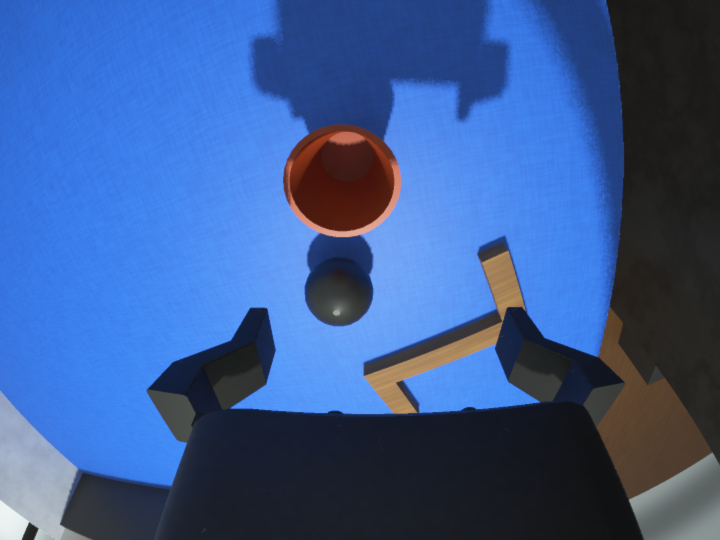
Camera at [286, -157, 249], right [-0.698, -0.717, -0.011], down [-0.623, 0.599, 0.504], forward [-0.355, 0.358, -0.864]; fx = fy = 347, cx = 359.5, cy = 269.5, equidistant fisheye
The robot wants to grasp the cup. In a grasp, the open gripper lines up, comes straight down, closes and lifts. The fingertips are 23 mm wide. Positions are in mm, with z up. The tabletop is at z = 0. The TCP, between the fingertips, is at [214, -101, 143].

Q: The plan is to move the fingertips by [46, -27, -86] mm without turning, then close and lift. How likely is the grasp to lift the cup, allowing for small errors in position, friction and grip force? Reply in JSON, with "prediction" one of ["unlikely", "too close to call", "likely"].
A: {"prediction": "likely"}

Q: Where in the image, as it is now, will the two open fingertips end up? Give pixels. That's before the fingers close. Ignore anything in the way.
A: [274, 157] and [443, 157]

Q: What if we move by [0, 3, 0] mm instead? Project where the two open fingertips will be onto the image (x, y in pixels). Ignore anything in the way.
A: [268, 333] and [495, 332]

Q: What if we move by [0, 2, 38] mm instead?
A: [246, 406] and [527, 402]
